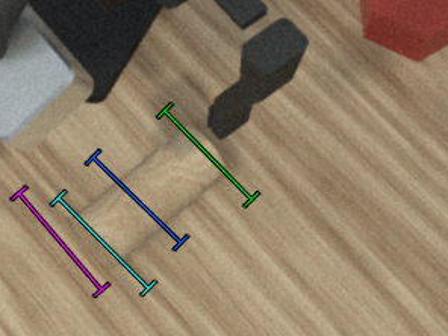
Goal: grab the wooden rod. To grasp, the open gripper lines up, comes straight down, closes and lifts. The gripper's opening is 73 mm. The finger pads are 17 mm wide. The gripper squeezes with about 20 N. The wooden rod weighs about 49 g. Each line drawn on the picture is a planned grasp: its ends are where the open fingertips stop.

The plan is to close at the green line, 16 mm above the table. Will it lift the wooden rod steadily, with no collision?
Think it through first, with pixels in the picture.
Open fingertips: (164, 110) and (251, 199)
Way in: clear.
The fingers overlap it by 19 mm from their tips.
Width at the pads: 35 mm
Once gripped, the pads press on it head-on.
Weight: about 49 g
Center of mass: (149, 196), 39 mm horizontally from the middle of where it's gripped
The pads can hold that.
Answer: Yes.
